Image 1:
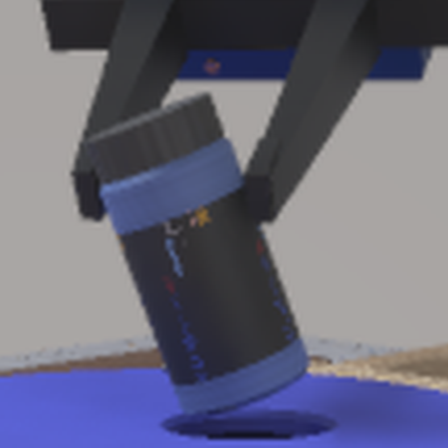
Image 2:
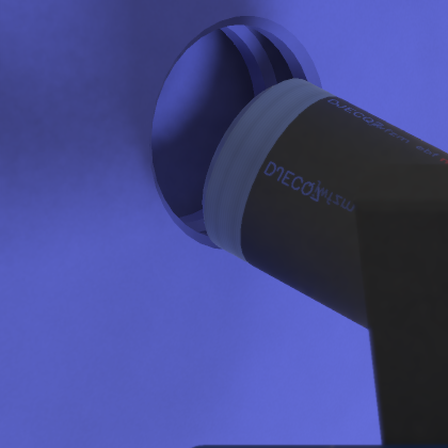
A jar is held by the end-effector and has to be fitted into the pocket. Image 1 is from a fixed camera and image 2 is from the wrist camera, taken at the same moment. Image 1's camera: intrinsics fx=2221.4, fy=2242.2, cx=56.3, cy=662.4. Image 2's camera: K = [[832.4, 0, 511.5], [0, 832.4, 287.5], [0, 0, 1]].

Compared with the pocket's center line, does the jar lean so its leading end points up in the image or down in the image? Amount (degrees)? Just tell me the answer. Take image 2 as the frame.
12.3 degrees up
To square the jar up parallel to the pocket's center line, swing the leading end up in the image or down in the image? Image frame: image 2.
down
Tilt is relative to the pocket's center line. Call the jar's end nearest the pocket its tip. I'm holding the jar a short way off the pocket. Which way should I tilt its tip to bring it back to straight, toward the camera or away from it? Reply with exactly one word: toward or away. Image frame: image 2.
away
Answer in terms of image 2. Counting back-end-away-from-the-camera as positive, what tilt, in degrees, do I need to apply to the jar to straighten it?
-16.6 degrees
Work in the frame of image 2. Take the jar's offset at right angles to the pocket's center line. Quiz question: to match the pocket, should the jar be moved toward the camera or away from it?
Away from it
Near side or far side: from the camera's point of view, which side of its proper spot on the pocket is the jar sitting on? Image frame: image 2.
Near side
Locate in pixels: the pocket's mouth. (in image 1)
(248, 424)
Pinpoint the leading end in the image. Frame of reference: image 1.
(248, 392)
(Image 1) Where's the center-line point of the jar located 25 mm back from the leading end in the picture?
(217, 308)
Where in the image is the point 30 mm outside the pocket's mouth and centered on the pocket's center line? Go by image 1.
(249, 314)
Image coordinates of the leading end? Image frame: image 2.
(257, 161)
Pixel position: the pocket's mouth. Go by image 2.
(248, 137)
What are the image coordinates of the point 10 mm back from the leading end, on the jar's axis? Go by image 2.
(299, 183)
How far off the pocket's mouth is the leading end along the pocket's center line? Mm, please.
8 mm
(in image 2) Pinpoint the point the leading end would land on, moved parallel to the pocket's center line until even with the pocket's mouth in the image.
(230, 153)
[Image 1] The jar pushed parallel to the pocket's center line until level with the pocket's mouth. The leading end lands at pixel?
(248, 420)
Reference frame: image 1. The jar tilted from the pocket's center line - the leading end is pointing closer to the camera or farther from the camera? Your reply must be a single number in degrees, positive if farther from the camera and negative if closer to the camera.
1.9
